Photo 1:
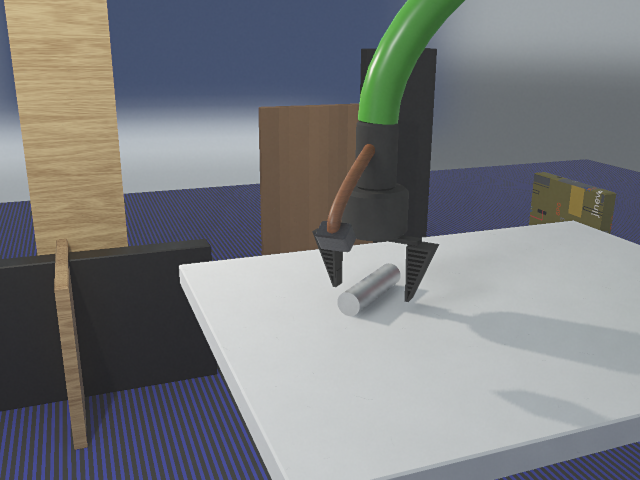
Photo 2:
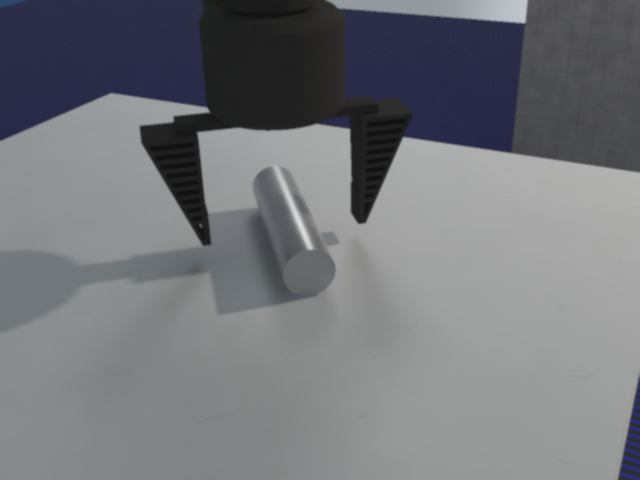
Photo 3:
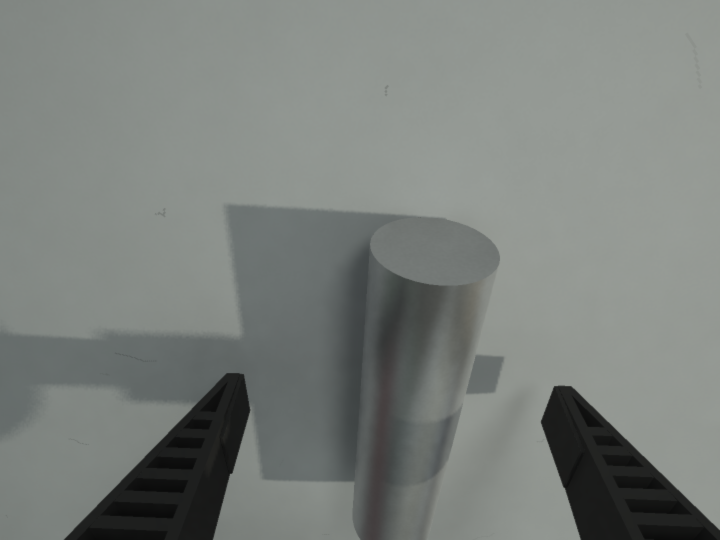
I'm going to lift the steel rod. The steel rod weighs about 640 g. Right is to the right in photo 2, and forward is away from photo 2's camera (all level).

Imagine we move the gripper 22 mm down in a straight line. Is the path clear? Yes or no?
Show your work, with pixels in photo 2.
Path of the gripper's tip: (283, 228) to (285, 259)
Height above the table: 12 mm to -11 mm
After 12 mm, a finger hits the table at (351, 229).
Answer: No
